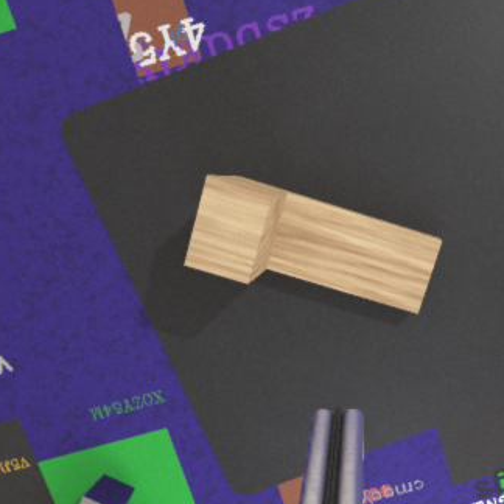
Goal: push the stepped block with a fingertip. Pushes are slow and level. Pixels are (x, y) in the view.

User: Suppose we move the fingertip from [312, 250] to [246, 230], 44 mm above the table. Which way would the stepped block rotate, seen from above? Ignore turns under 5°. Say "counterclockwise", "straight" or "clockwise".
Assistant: straight
